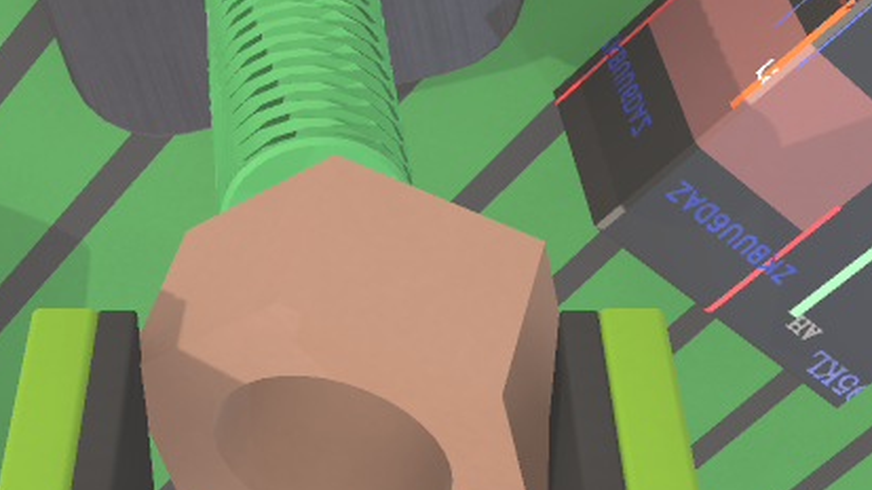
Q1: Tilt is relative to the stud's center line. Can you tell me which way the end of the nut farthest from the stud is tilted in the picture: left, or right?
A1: Left

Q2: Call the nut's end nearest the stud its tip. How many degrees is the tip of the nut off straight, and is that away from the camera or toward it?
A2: 7°, toward the camera

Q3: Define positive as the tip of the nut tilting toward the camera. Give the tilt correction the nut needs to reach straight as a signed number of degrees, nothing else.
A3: -7

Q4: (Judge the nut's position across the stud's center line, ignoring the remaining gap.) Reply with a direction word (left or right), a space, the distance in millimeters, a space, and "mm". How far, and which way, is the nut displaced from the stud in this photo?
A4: right 4 mm

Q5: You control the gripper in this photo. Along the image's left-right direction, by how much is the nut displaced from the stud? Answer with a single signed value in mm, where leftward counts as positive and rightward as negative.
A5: -4 mm

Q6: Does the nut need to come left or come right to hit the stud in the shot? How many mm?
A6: Left, 4 mm

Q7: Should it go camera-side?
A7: No.

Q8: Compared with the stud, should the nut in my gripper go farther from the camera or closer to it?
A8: It should go farther from the camera.

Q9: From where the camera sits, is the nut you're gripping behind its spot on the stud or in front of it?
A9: In front
